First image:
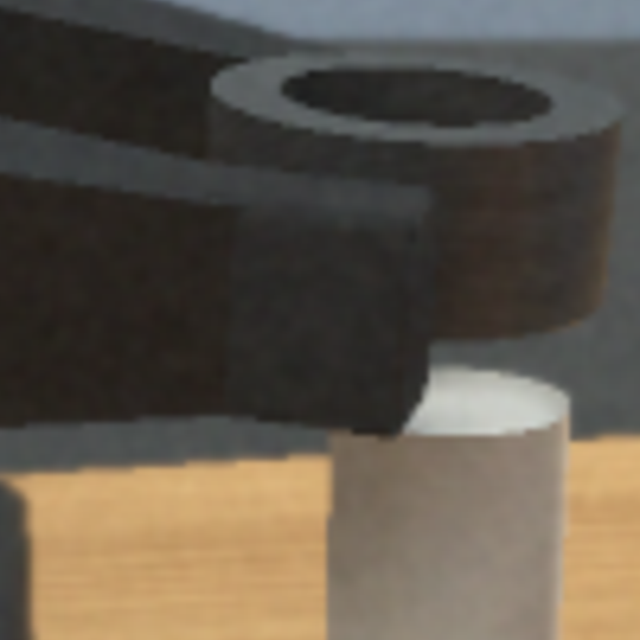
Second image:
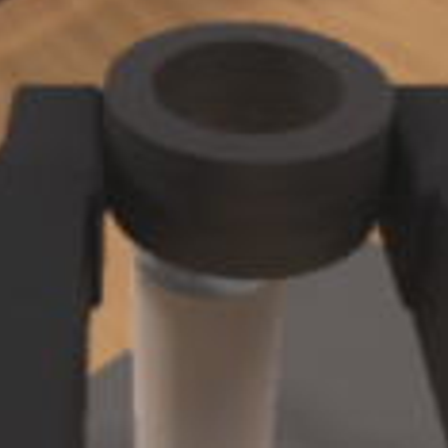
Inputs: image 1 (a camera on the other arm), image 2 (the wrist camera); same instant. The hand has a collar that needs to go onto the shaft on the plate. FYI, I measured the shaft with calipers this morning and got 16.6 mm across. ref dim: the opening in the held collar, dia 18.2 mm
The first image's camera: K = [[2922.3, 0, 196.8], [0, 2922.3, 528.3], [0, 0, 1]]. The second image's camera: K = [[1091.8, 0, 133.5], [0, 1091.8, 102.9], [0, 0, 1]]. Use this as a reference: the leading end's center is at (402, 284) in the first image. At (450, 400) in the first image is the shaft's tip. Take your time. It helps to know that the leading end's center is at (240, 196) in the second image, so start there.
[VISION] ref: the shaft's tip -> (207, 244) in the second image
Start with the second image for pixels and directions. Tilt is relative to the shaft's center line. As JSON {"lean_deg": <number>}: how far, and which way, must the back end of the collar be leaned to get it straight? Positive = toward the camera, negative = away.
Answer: {"lean_deg": 3}
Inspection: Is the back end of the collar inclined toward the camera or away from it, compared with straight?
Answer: The back end is inclined 3° away from the camera.
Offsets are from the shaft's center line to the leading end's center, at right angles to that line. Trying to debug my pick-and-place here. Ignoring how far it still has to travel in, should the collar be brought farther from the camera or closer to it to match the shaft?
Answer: Farther
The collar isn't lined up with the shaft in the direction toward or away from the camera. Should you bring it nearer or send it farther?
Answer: Farther
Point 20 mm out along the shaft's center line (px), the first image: (460, 113)
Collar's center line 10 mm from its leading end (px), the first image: (413, 138)
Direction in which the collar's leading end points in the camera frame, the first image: [-0.05, 0.93, 0.35]
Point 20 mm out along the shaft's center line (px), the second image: (210, 86)
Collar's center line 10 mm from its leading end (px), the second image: (246, 110)
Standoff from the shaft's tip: 8.8 mm
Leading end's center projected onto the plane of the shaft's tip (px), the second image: (238, 262)
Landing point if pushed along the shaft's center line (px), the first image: (398, 409)
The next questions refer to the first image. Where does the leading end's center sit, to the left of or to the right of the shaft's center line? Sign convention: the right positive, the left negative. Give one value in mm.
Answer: -3.5
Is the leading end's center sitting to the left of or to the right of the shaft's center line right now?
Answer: Left
